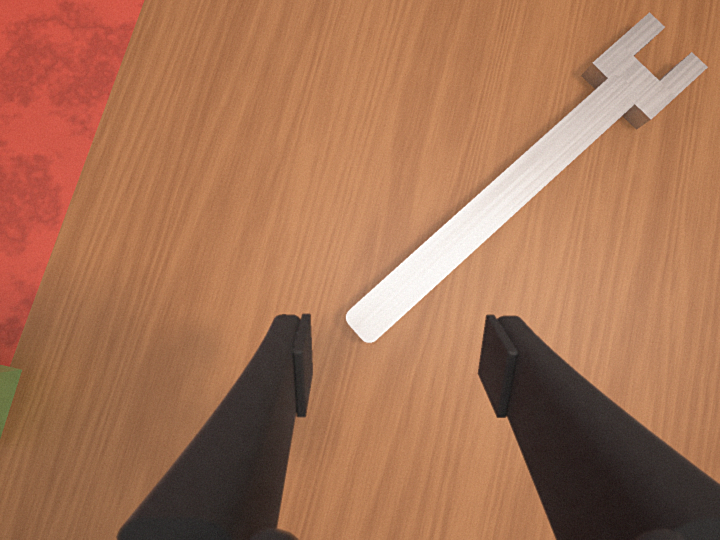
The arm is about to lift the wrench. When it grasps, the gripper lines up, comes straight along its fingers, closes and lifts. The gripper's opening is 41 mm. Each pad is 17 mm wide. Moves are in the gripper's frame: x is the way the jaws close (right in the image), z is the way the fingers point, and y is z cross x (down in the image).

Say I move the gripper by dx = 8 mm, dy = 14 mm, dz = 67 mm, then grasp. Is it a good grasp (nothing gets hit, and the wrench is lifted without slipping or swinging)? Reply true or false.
false

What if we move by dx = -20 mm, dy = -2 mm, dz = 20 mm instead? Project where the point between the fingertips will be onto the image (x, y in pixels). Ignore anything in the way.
[319, 299]

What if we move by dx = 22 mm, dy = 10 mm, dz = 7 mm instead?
[475, 359]

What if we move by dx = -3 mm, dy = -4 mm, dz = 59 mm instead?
[375, 247]
